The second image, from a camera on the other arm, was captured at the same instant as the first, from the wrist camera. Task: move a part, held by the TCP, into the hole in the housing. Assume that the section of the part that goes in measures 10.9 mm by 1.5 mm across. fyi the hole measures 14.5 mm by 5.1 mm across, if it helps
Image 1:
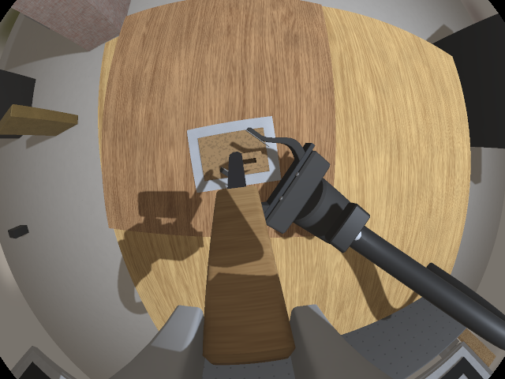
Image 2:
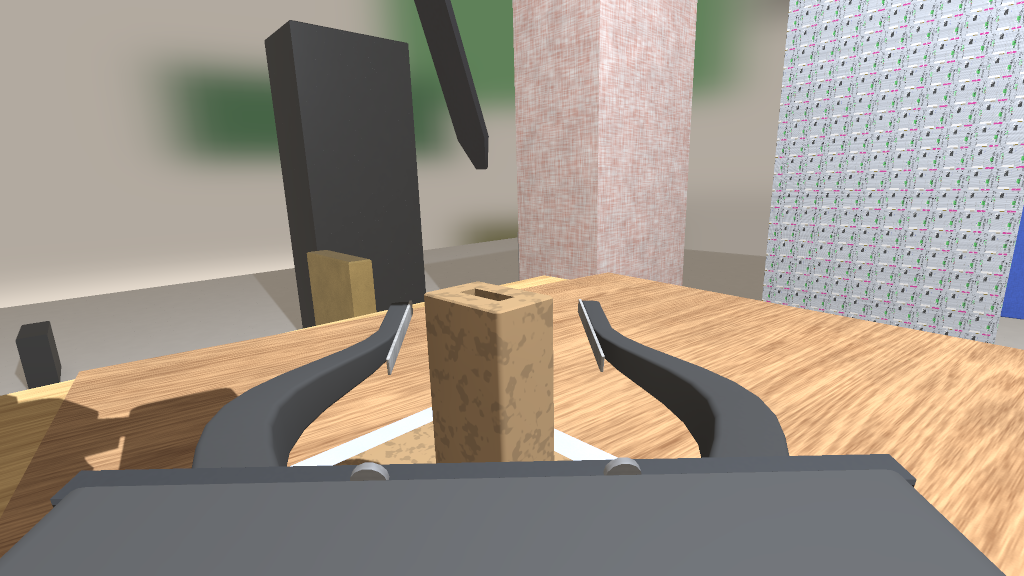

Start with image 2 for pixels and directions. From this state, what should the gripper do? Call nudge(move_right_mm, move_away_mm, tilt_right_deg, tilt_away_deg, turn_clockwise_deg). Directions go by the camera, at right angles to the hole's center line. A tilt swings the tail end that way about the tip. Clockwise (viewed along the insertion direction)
nudge(-0.2, -15.6, 14, 14, -2)

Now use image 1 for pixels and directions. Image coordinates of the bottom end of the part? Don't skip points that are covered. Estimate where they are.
(235, 152)

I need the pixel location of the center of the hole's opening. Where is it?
(249, 161)

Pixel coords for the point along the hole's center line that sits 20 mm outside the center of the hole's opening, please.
(249, 161)

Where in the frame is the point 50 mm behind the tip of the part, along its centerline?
(236, 175)

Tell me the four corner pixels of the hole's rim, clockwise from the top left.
(242, 159), (255, 157), (256, 162), (243, 164)

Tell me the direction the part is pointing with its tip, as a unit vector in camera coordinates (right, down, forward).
[-0.10, -0.48, 0.87]

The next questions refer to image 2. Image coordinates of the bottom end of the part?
(481, 169)

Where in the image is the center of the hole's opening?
(486, 294)

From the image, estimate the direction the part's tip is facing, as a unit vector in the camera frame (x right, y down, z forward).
[0.26, 0.85, 0.45]

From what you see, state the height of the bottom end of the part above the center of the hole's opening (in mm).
29.9 mm

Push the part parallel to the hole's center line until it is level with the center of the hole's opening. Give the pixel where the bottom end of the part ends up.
(486, 281)

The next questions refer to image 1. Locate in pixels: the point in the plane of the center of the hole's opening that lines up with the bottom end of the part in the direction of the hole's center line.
(237, 153)
